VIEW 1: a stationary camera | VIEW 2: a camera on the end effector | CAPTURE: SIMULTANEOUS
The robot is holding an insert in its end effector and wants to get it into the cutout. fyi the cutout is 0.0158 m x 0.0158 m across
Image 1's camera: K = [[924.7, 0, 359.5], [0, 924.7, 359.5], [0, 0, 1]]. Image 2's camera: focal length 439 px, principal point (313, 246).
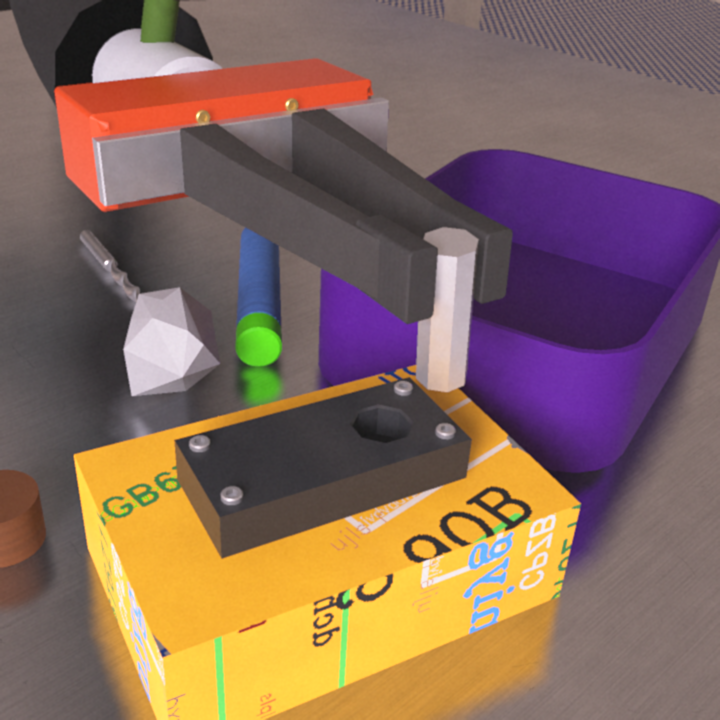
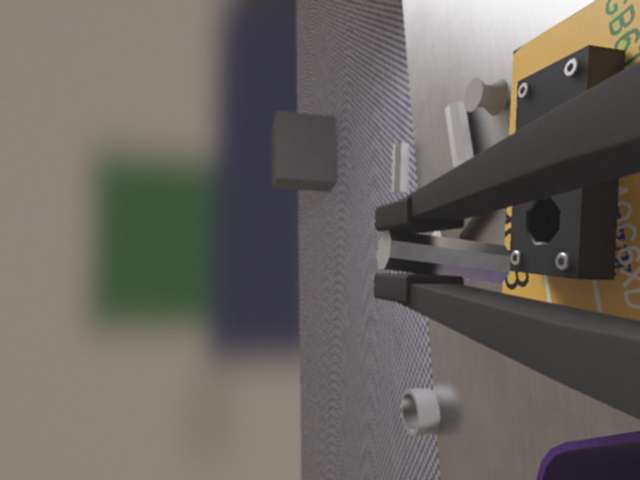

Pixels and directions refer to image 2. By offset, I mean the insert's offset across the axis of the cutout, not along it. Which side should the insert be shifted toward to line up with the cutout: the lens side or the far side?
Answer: the lens side
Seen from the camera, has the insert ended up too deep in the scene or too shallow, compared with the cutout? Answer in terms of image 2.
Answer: Too deep
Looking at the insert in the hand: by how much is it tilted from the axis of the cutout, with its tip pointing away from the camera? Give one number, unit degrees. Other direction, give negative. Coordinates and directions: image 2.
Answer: -4
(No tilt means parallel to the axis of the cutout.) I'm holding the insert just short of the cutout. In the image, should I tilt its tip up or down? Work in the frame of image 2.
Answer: Up
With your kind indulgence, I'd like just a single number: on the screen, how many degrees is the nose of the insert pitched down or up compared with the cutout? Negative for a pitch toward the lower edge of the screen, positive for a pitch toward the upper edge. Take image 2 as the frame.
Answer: -5°
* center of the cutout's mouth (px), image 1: (381, 423)
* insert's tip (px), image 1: (441, 375)
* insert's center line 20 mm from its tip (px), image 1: (445, 318)
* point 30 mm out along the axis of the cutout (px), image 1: (388, 334)
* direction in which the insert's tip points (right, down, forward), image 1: [0.00, 0.78, 0.62]
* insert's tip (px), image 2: (499, 264)
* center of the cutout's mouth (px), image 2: (541, 220)
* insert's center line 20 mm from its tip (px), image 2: (447, 257)
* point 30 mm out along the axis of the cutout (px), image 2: (467, 216)
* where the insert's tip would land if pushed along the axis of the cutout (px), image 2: (533, 265)
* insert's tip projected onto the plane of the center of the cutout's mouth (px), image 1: (436, 415)
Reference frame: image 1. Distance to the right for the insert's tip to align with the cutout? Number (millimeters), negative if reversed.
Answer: -15.7
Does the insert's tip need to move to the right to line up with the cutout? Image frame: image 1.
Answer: no
